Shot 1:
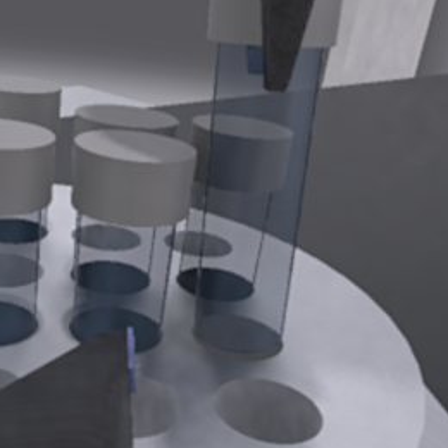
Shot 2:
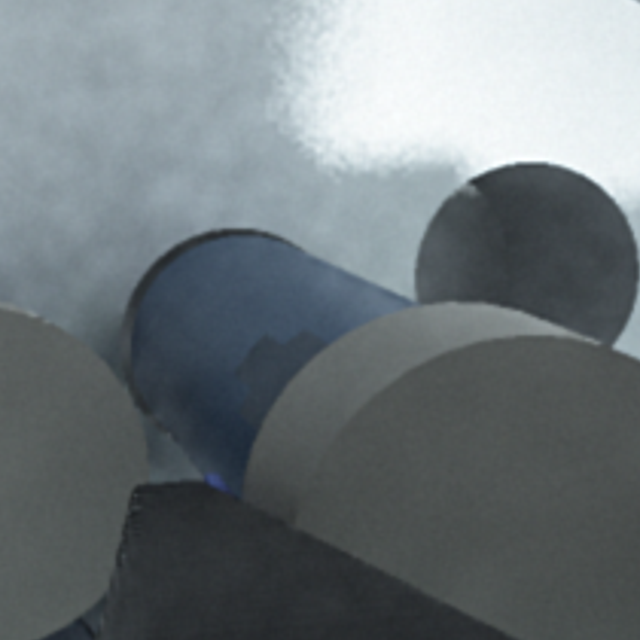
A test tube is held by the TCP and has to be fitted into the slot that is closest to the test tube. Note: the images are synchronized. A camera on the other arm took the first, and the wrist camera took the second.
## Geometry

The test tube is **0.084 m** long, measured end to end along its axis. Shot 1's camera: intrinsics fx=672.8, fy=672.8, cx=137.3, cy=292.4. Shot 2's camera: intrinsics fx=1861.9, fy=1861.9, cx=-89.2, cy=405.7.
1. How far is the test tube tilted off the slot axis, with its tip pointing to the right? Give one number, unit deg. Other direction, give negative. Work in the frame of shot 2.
2

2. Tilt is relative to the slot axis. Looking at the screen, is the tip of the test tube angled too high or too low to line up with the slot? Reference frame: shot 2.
Too high

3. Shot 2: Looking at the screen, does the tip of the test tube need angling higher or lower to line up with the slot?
Lower

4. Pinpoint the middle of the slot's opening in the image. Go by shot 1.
(237, 336)

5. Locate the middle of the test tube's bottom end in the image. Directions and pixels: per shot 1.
(237, 333)

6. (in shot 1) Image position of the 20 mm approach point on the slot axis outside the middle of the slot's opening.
(251, 264)

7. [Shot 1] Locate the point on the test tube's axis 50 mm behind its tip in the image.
(260, 135)

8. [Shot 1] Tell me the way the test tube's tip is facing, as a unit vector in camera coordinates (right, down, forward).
[-0.04, 0.91, 0.40]

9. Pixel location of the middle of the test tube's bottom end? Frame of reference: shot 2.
(239, 344)

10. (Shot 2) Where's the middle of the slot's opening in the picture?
(234, 343)

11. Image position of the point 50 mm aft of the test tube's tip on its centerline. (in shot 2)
(367, 445)

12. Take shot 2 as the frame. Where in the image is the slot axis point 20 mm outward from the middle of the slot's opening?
(282, 361)

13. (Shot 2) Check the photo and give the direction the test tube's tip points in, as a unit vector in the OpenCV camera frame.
[-0.02, -0.18, 0.98]

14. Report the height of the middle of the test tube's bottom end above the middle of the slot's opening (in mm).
0.9 mm

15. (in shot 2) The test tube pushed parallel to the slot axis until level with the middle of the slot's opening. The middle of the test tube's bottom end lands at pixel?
(237, 343)

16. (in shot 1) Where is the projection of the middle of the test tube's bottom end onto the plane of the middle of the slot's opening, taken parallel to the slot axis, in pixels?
(237, 336)

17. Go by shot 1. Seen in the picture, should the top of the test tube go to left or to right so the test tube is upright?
right
